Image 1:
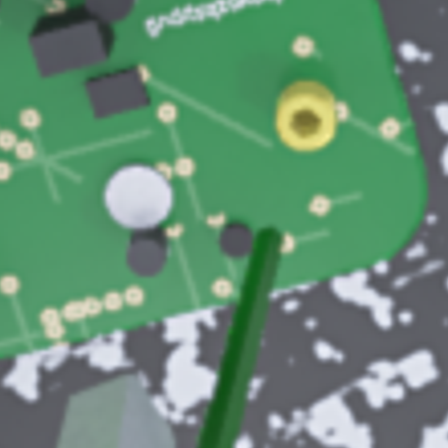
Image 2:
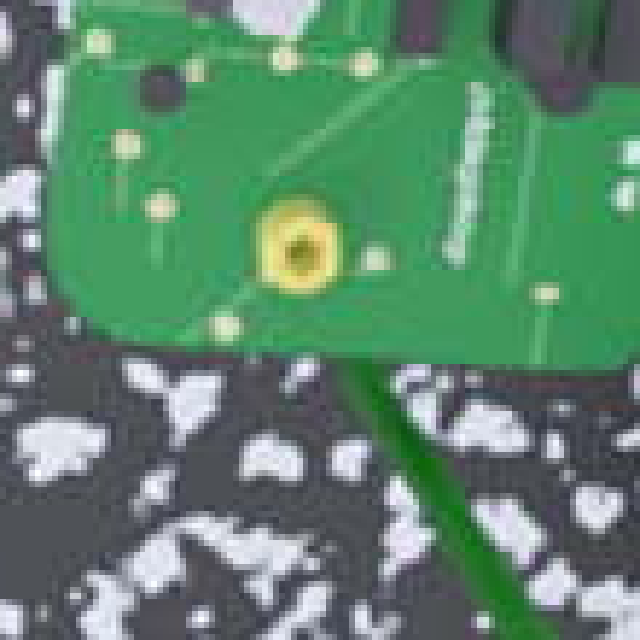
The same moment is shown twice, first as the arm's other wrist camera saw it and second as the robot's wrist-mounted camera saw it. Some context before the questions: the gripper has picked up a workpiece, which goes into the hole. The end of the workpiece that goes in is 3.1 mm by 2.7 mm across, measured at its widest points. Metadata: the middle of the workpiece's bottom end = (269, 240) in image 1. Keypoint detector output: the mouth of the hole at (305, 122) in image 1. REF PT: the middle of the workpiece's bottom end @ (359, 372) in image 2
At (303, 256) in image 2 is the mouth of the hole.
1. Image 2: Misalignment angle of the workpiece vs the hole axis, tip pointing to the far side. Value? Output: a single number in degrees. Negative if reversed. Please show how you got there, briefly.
Tip at (359, 372)
30 mm back along its center line: (484, 569)
If it were straight, that would be at (430, 571)
The difference has a component of 19.5 px to the far side
At about 14.24 px/mm, that's 19.5 / 14.24 = 1.4 mm
Its rear end leans asin(1.4 / 30) = 3° that way, so its tip points to the near side
Answer: -3

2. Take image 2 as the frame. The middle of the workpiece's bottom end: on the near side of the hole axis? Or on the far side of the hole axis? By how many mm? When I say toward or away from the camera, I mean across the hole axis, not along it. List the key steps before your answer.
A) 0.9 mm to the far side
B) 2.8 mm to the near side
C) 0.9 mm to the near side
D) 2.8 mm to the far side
Image 2: tip at (359, 372), hole at (303, 256)
Image 1: tip at (269, 240), hole at (305, 122)
Let g be the gap along the axis, d the offset away from image 2's camera, and s the offset to the right in image 2
s ≈ 1.1 mm
In image 2 it looks 9.1 mm out along the axis: 0.39 g + 0.92 d - 0.01 s = 9.1
In image 1 it looks 11.3 mm out along the axis: 0.34 g - 0.66 d - 0.67 s = 11.3
Solving: g = 30.0 mm, d = -2.8 mm
Answer: B

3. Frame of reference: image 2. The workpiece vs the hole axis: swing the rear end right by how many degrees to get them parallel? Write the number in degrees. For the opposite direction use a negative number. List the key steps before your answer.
Tip at (359, 372)
30 mm back along its center line: (484, 569)
If it were straight, that would be at (430, 571)
The difference has a component of 52.5 px right
At about 16.15 px/mm, that's 52.5 / 16.15 = 3.3 mm
Its rear end leans asin(3.3 / 30) = 6° that way, so its tip points left
Answer: -6

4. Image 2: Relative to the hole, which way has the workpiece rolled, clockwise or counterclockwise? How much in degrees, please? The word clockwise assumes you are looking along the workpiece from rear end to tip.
Can't tell exactly from this view: somewhere between 35° clockwise and 1° counterclockwise. I'd look again from closer, or from another side.
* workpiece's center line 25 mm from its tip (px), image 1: (246, 326)
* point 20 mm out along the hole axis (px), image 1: (301, 190)
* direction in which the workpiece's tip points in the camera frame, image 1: [0.09, -0.11, 0.99]
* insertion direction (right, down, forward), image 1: [0.05, -0.22, 0.97]
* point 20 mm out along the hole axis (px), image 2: (337, 355)
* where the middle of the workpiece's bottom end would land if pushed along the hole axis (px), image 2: (305, 221)
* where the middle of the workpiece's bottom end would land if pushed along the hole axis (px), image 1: (279, 131)

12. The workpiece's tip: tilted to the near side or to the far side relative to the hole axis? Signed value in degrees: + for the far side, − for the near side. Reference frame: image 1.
6

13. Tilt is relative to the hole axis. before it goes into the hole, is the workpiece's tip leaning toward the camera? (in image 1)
no
